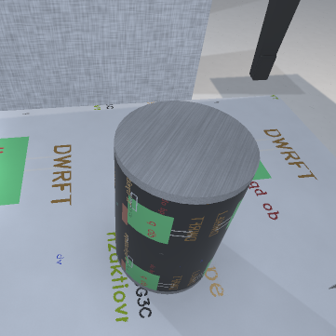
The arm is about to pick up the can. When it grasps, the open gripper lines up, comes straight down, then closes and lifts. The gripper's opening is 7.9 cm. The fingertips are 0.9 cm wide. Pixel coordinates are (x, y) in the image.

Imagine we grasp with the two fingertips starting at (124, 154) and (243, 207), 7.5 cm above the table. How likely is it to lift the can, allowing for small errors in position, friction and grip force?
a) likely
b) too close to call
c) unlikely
a
